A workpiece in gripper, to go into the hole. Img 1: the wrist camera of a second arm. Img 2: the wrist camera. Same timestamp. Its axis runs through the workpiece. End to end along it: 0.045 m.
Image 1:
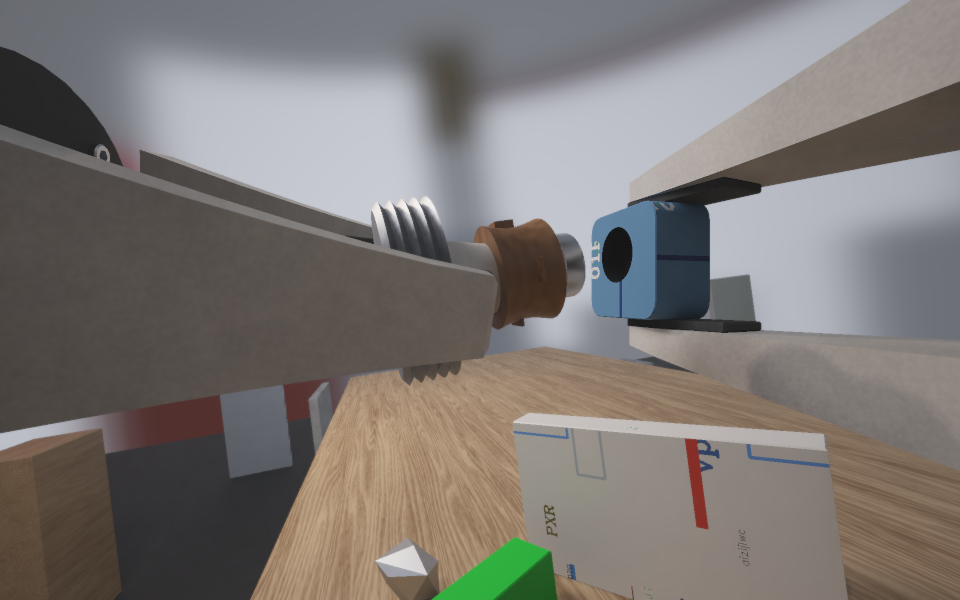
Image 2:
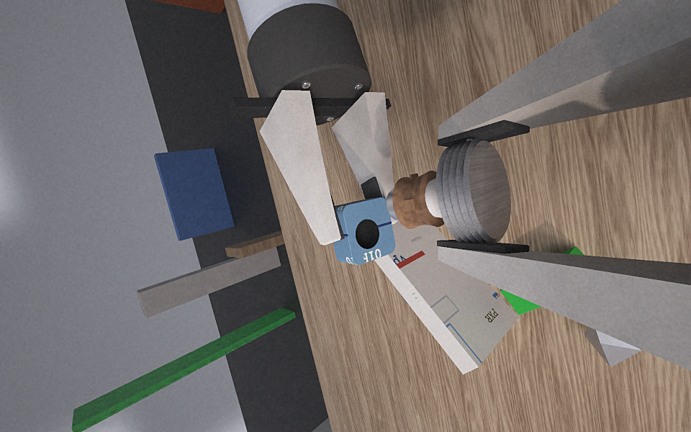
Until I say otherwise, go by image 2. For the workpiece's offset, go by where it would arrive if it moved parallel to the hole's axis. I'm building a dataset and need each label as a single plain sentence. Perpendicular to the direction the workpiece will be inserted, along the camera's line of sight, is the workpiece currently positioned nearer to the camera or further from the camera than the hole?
It is positioned further from the camera.
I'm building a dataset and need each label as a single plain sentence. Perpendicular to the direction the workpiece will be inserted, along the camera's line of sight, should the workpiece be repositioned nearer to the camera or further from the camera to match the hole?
It should be repositioned nearer to the camera.
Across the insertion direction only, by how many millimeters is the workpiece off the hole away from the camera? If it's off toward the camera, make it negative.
+1.7 mm
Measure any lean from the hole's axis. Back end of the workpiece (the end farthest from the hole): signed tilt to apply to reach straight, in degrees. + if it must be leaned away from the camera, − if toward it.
-9.6°
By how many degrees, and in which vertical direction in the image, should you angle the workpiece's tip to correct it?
3.5° up
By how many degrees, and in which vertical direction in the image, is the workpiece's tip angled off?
3.5° down
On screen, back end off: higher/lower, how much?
Higher, 3.5°
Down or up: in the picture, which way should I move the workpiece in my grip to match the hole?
down
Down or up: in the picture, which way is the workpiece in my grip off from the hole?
up
